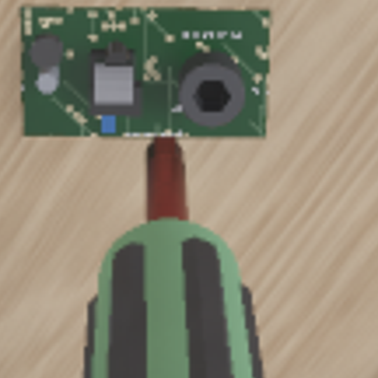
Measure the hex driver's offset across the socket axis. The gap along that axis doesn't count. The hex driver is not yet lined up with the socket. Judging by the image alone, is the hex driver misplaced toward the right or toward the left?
Toward the left
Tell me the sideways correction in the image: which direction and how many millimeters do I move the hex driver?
Right, 10 mm
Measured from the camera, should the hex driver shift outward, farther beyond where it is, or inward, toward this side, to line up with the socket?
Inward
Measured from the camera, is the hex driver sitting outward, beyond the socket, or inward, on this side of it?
Outward
